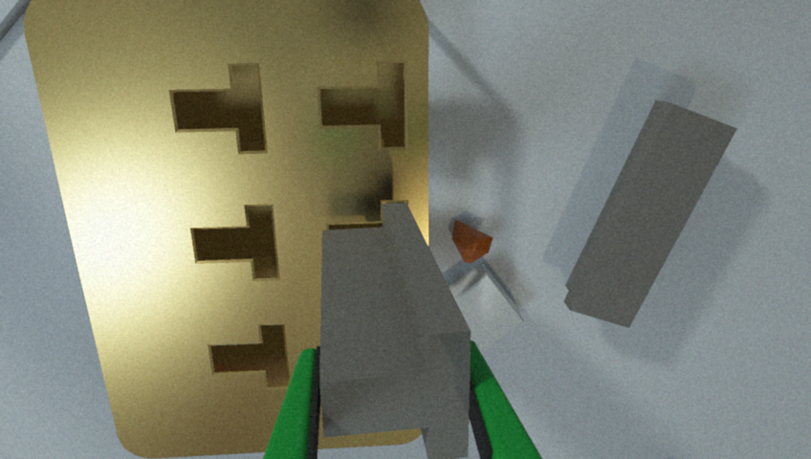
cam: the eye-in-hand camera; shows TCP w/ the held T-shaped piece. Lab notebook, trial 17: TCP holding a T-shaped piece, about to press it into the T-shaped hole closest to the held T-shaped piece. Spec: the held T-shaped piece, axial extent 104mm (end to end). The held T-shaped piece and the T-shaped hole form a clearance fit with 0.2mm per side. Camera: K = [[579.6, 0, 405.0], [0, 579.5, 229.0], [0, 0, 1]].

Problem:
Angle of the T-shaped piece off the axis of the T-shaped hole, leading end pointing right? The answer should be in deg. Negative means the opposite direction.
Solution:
-3.6

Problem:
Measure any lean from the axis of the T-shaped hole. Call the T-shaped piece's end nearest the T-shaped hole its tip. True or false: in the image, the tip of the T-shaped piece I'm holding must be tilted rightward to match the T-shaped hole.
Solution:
True

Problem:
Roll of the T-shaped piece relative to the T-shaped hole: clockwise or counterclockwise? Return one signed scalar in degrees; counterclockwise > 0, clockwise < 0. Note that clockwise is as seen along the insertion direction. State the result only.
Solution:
0.0

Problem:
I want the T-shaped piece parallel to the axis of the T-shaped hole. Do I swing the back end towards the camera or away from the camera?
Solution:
away

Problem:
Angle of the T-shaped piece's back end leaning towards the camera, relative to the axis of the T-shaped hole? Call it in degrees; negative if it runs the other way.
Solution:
2.5

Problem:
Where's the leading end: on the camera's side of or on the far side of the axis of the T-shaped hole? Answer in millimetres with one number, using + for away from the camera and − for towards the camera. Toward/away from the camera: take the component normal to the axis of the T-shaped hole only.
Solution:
-7
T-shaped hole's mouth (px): x=367, y=239
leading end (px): x=365, y=245
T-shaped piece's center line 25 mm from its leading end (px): x=370, y=269
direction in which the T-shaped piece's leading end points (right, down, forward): [-0.13, -0.31, 0.94]
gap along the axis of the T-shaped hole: 23 mm
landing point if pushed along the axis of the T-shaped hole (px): x=365, y=224
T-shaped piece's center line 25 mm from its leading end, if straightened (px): x=365, y=272
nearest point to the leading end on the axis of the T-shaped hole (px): x=368, y=261
